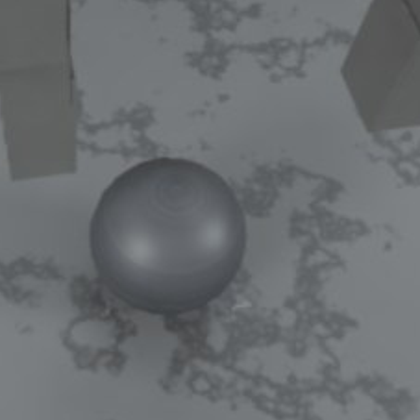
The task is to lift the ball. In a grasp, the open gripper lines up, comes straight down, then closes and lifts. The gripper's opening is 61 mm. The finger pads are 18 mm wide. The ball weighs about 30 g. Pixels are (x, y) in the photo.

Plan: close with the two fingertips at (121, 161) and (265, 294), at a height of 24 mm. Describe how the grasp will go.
It's held firmly, and lifts cleanly.
